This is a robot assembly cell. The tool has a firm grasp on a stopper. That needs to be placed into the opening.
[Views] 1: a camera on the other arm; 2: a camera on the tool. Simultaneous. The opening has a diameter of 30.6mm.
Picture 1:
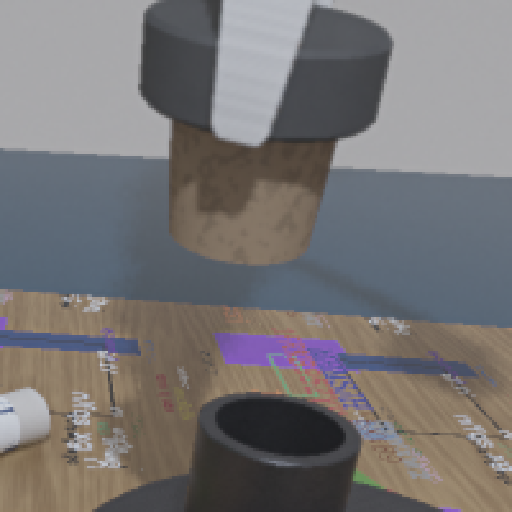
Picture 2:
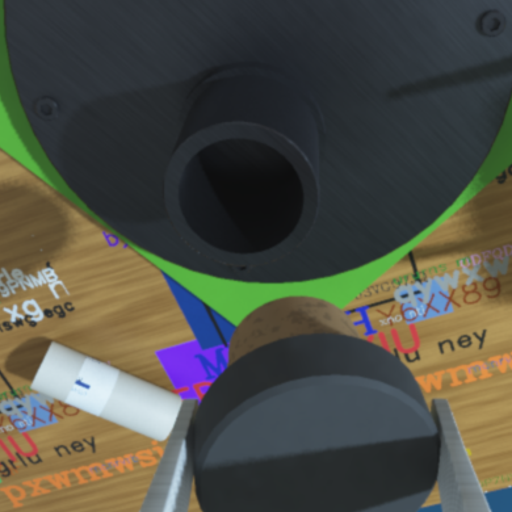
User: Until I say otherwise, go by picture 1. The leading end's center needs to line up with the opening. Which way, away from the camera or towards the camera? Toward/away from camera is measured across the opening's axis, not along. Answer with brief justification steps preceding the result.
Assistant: Picture 1: leading end at (238, 234), opening at (280, 425)
Picture 2: leading end at (294, 352), opening at (241, 198)
Let g be the gap along the axis, d the offset away from picture 1's camera, and s the offset to the right in picture 1
s ≈ -15.5 mm
In picture 1 it looks 34.8 mm out along the axis: 0.91 g + 0.41 d + 0.02 s = 34.8
In picture 2 it looks 16.3 mm across the axis (right is positive): -0.96 d - 0.28 s = 16.3
Solving: g = 44.2 mm, d = -12.5 mm
Answer: away
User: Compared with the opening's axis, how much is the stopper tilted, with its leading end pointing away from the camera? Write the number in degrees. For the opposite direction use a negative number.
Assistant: 8
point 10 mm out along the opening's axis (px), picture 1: (287, 385)
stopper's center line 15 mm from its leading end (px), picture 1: (250, 155)
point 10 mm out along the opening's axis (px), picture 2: (238, 216)
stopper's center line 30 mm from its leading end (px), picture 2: (315, 450)
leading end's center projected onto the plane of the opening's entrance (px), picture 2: (297, 250)
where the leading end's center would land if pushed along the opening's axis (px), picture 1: (208, 437)
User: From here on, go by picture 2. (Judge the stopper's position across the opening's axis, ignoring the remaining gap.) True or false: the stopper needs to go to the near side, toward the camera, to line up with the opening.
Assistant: True
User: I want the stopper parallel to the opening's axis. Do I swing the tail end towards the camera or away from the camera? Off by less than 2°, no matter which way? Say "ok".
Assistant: ok
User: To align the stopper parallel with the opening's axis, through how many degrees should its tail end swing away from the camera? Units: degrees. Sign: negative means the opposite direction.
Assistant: 1
